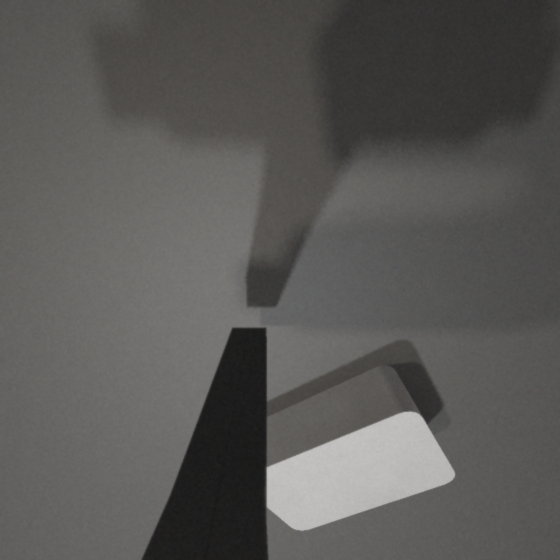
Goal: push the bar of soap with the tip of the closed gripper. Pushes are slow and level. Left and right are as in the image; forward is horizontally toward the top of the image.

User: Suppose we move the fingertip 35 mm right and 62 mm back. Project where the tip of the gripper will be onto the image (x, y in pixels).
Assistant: (332, 448)

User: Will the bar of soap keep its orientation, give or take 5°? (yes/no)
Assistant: yes

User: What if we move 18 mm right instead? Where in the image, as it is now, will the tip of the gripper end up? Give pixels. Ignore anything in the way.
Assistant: (300, 339)
